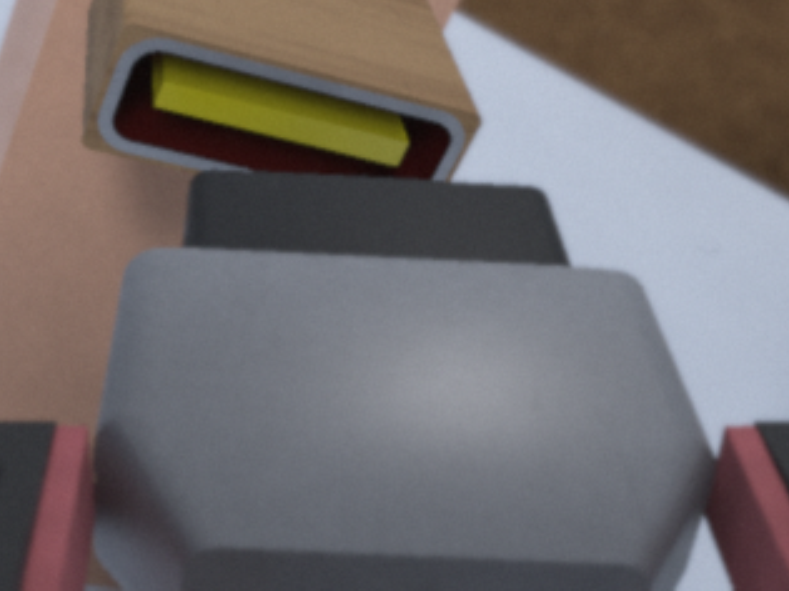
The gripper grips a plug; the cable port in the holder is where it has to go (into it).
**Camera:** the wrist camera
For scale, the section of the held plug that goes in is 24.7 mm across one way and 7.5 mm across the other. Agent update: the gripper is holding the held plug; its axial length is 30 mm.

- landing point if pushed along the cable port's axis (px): [345, 144]
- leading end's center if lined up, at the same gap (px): [301, 206]

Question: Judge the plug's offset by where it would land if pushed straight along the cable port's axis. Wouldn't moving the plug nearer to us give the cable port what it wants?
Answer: Yes

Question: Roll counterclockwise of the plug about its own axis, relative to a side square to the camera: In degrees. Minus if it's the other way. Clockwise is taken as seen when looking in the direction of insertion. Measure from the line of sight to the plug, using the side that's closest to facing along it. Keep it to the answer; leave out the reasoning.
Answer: -10.8
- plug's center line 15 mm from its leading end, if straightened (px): [411, 387]
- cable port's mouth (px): [285, 131]

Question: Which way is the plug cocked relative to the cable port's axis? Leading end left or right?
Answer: right

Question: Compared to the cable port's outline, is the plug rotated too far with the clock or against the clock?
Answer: against

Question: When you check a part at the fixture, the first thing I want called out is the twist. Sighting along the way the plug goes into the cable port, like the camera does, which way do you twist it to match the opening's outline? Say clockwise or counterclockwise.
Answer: clockwise
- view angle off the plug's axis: 37.0 deg
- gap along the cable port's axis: 8.8 mm

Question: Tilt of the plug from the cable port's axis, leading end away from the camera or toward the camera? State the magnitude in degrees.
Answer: 4.6 deg away
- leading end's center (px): [365, 220]
